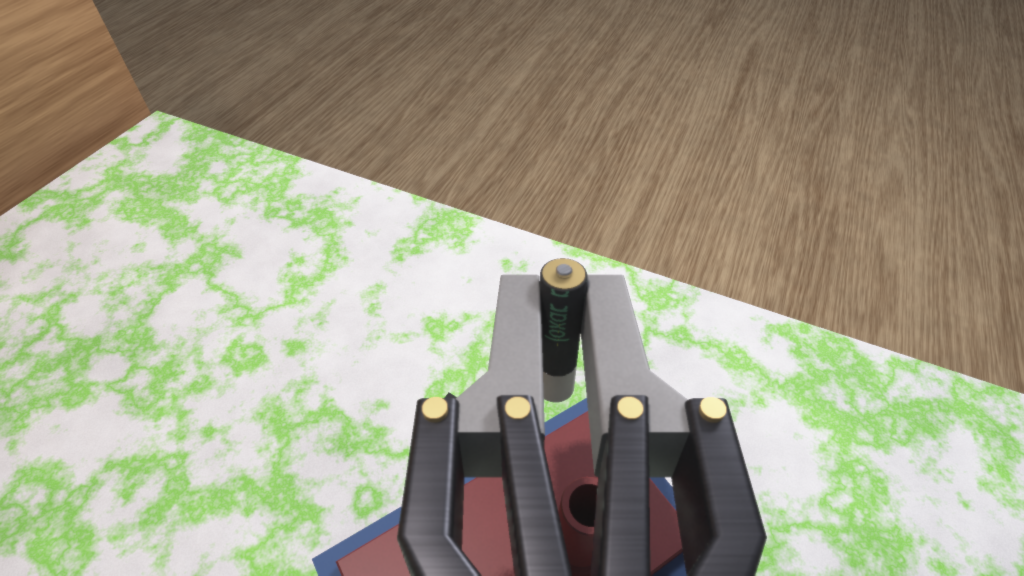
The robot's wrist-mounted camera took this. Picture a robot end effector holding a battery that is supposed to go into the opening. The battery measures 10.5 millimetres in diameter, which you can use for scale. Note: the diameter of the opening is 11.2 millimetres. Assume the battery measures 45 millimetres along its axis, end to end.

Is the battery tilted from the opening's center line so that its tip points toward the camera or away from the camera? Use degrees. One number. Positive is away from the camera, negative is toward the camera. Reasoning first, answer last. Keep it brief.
If it were straight, the battery would be seen about 31° from end-on
It's seen about 35° from end-on
Its top leans 35 - 31 = 4° away from the camera, so its tip points toward the camera
Final answer: -4

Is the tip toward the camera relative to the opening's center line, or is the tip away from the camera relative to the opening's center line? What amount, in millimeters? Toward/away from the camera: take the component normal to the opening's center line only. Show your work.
Tip at [555, 387], opening at [590, 505]
Gap along the axis ≈ 9.8 mm
Pushed straight in, it lands at [552, 404]
Its miss has a component of 88.6 px away from the camera
Scale that way ≈ 3.42 px/mm
Offset = 88.6 / 3.42 = 25.9 mm
Final answer: away, 25.9 mm

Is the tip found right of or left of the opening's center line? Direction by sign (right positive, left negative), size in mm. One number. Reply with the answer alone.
-15.2
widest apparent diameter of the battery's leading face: 37 px
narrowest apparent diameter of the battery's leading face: 30 px
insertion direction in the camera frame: [-0.02, 0.64, 0.76]
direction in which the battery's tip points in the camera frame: [0.00, 0.69, 0.72]
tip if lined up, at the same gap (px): [595, 490]
